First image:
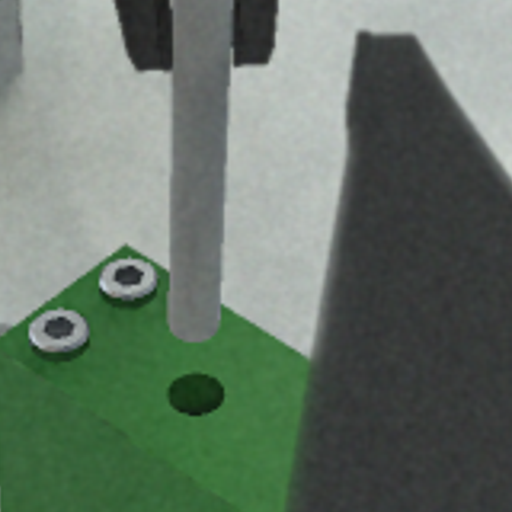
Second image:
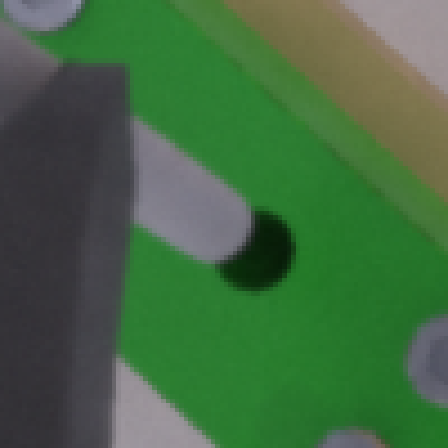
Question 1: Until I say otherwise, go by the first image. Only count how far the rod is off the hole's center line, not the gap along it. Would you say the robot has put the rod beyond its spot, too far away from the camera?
No
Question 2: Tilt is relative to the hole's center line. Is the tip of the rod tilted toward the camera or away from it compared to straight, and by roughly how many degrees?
Away from the camera, 7°
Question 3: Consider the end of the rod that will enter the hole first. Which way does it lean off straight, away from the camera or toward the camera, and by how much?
Away from the camera, 7°
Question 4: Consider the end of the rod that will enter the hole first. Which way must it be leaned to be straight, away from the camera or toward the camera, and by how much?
Toward the camera, 7°
